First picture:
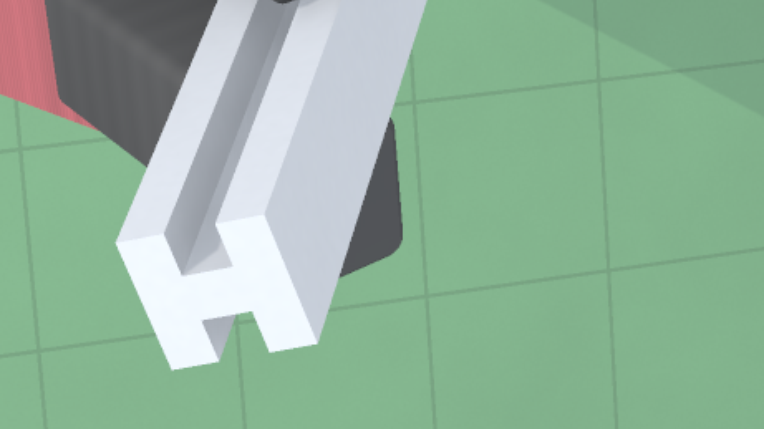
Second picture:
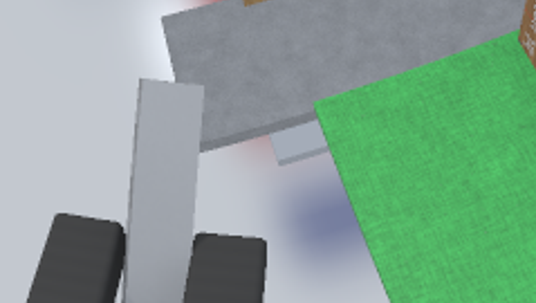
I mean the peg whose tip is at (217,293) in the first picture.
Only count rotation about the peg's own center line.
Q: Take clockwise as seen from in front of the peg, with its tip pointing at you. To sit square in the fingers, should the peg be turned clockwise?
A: Yes
